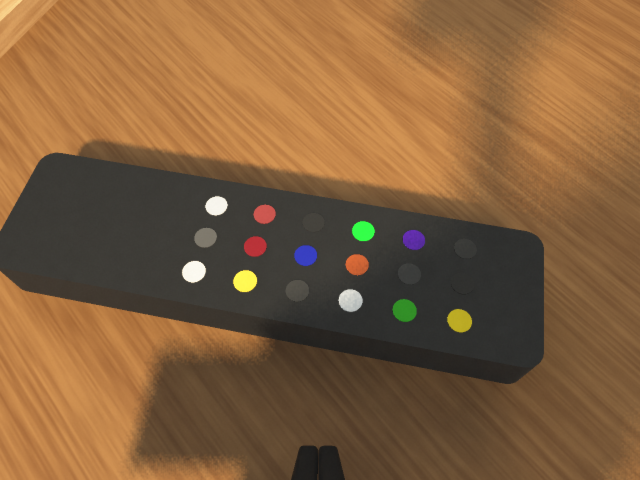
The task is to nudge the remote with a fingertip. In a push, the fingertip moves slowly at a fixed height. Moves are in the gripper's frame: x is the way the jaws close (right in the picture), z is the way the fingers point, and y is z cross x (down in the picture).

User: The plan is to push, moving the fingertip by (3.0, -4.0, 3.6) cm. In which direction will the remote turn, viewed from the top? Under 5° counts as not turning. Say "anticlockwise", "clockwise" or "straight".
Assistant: anticlockwise

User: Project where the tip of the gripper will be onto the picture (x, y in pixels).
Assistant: (416, 280)

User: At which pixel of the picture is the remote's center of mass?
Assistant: (270, 261)
